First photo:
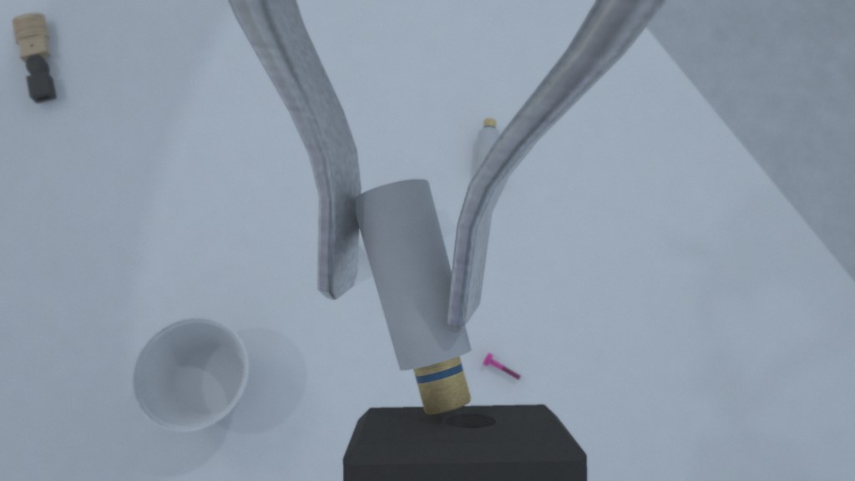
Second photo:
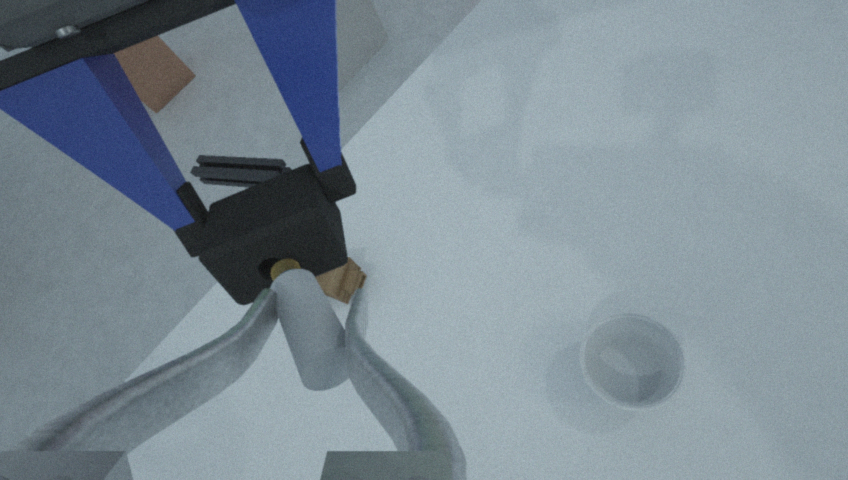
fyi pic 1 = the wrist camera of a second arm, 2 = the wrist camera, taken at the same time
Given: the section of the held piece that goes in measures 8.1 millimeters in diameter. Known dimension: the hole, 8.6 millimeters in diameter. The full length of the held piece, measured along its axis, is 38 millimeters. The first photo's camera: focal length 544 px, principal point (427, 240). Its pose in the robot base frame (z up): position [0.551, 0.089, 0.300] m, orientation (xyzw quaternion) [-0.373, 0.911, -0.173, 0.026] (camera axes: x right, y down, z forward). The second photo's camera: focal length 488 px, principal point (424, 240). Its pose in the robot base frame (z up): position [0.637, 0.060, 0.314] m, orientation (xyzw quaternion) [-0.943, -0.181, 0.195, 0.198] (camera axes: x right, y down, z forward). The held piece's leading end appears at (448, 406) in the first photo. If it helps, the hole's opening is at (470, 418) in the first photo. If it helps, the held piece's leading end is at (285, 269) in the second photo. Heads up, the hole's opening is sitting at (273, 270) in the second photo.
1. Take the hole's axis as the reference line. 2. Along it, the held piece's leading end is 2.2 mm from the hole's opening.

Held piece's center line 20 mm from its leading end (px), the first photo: (417, 290)
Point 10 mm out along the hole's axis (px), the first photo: (469, 359)
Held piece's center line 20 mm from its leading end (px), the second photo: (307, 317)
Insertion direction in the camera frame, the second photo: [-0.22, -0.60, 0.77]
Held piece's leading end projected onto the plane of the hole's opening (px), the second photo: (285, 264)
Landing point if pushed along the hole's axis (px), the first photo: (448, 419)

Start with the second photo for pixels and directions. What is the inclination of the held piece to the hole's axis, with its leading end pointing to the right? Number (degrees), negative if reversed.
-16

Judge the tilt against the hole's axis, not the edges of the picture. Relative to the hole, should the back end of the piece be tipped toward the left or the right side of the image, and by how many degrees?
Toward the left side, 16 degrees

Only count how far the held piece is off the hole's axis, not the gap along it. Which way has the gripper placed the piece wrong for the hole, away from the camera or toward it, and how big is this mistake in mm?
Toward the camera, 2.1 mm.
